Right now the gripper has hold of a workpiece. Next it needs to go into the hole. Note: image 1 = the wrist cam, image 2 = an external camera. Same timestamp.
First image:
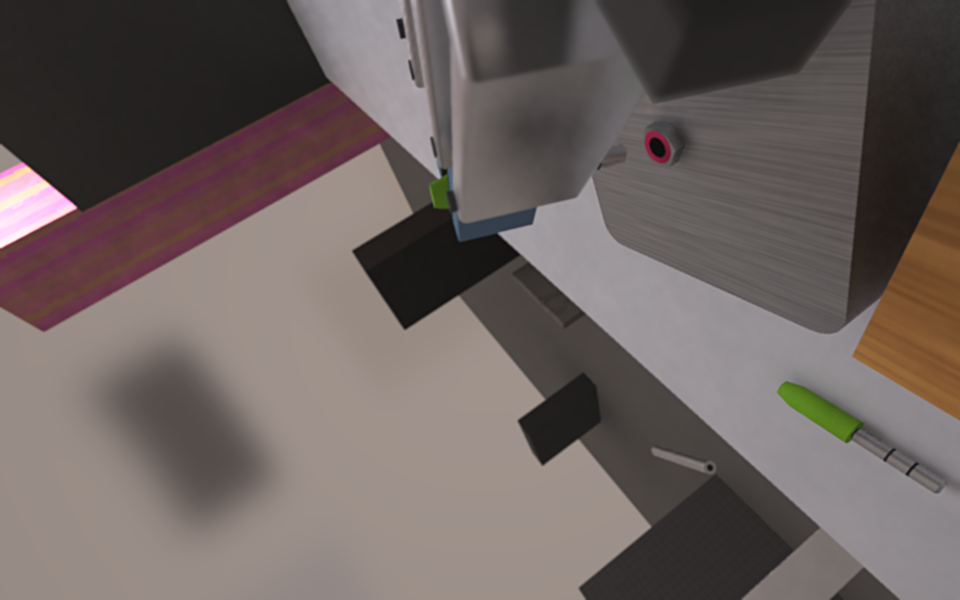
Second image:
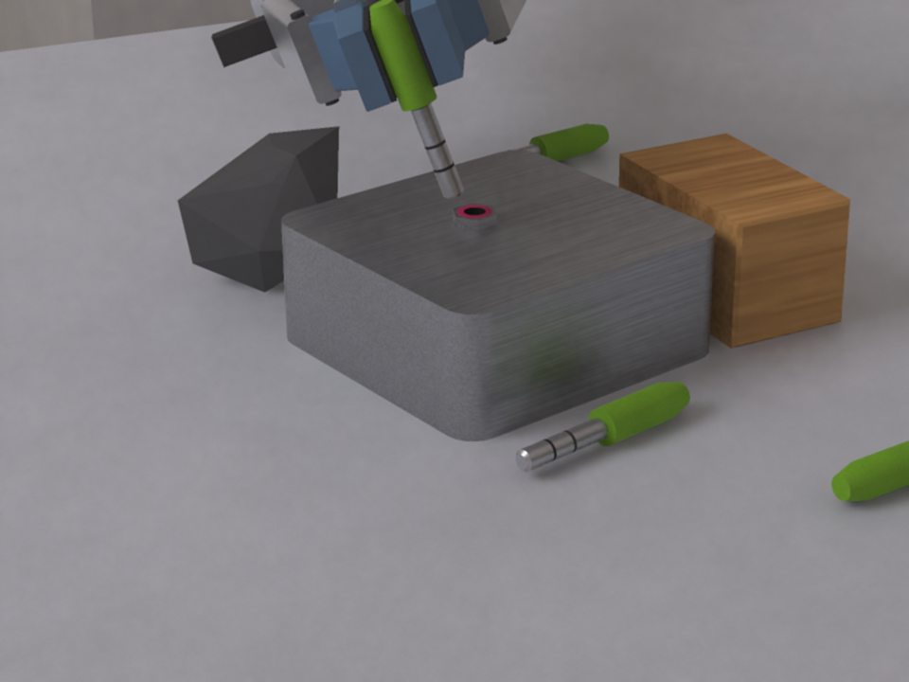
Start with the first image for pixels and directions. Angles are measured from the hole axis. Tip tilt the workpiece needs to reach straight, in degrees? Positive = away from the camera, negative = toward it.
+5.2°
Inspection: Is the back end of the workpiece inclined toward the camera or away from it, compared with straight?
The back end is inclined 5.2° away from the camera.
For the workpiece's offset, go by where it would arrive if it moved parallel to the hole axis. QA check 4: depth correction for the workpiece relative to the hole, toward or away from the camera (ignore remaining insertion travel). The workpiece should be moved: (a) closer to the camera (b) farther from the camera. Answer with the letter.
a
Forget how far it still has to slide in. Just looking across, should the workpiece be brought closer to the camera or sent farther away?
closer
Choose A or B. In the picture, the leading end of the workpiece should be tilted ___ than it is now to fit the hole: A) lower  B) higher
B
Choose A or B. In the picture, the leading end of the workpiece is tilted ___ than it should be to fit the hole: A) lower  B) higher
A
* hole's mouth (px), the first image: (657, 147)
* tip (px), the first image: (624, 153)
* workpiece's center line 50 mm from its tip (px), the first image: (468, 188)
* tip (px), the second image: (454, 195)
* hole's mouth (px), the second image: (474, 211)
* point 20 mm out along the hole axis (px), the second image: (474, 148)
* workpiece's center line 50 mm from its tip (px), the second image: (395, 39)
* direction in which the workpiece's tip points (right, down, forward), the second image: [0.34, 0.87, 0.36]
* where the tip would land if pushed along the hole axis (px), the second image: (455, 216)
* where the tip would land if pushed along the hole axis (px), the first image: (640, 143)
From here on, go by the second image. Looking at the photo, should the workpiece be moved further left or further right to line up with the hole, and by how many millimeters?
Further right, 6 mm
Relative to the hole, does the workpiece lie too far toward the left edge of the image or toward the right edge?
It lies too far toward the left edge.
